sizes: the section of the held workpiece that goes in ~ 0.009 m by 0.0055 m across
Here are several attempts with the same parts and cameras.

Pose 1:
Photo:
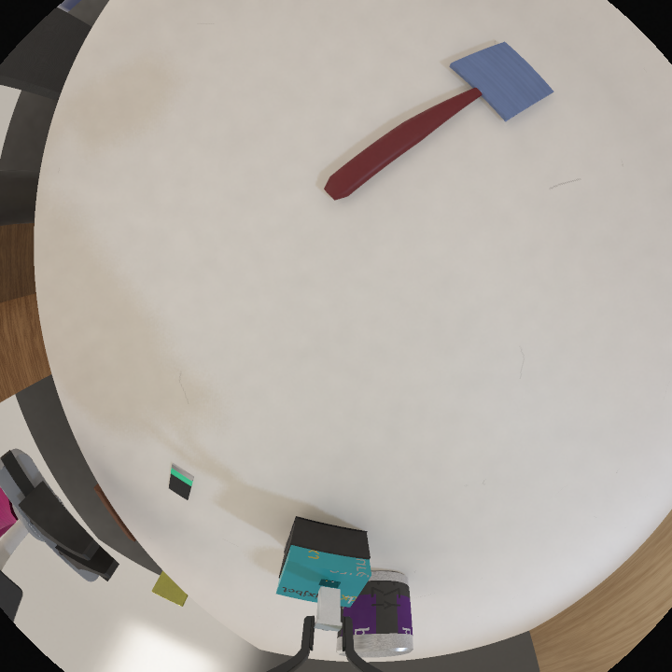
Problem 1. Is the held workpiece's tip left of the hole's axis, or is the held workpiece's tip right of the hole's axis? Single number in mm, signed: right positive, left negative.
-0.1

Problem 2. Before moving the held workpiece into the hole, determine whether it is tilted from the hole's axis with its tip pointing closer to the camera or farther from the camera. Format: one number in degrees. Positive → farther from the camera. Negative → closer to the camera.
-0.1
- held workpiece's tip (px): [329, 590]
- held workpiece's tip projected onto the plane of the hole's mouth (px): [329, 583]

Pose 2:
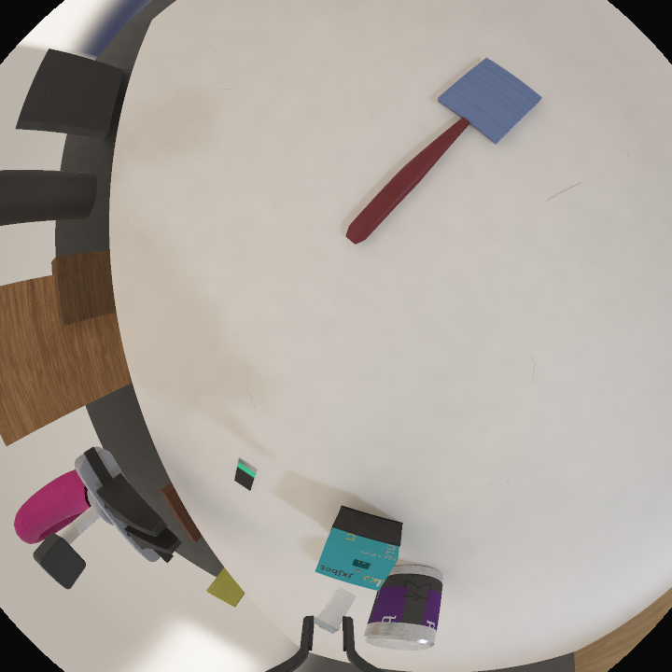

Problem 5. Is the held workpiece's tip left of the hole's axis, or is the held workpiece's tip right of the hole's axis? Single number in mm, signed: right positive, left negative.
-2.7

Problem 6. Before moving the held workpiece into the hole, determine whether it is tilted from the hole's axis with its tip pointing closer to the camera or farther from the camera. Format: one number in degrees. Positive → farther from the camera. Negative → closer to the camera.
0.9
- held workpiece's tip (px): [346, 593]
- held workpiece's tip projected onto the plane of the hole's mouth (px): [357, 558]

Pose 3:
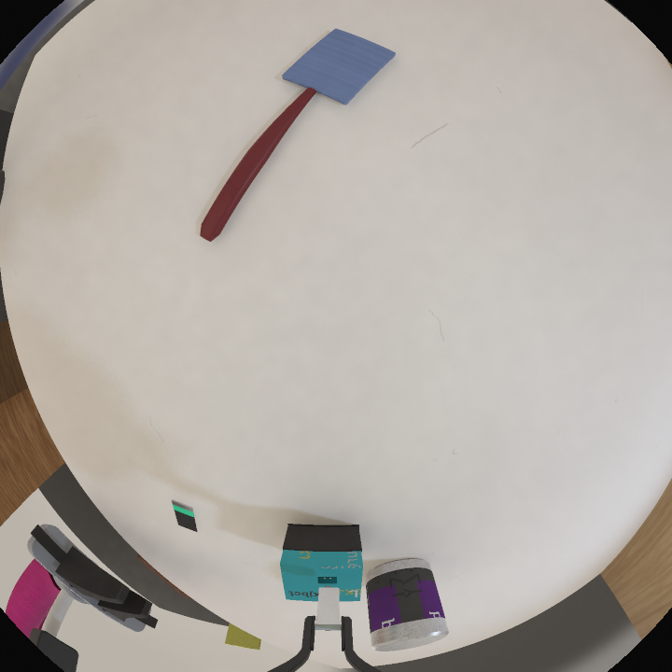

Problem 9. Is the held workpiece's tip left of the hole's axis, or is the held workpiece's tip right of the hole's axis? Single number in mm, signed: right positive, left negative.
0.8

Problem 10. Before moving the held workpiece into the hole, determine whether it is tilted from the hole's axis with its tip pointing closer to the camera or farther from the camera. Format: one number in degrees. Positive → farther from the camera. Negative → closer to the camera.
-2.1
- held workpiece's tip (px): [329, 590]
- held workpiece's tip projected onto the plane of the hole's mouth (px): [329, 578]

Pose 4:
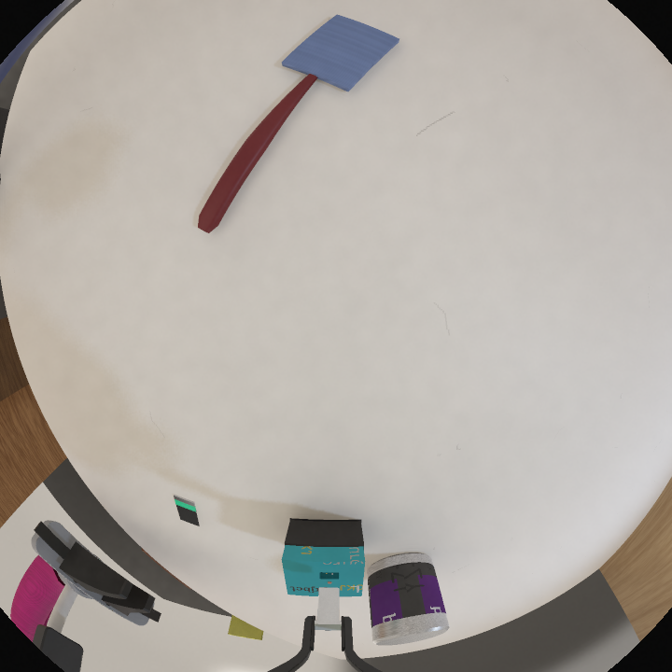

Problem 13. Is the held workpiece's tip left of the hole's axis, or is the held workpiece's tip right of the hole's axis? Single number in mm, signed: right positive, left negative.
0.0

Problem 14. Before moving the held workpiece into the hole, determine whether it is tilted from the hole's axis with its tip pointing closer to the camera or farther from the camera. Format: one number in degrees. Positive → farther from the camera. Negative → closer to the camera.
0.0
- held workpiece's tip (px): [329, 590]
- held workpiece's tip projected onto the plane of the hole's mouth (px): [329, 575]
